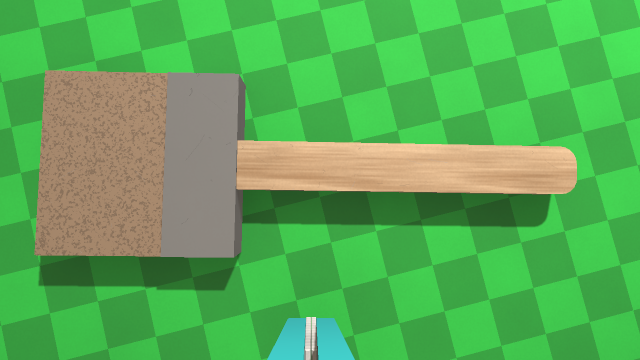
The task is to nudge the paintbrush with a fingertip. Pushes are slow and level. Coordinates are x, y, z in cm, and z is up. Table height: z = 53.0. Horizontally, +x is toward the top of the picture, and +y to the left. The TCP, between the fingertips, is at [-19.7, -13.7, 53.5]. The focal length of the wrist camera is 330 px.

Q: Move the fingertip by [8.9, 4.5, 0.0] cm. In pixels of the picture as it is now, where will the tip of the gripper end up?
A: [196, 100]

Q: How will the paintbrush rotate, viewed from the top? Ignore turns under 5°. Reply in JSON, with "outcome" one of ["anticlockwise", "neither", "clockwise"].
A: {"outcome": "neither"}

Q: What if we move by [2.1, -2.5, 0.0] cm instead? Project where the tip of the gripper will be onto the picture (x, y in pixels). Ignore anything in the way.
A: [375, 276]
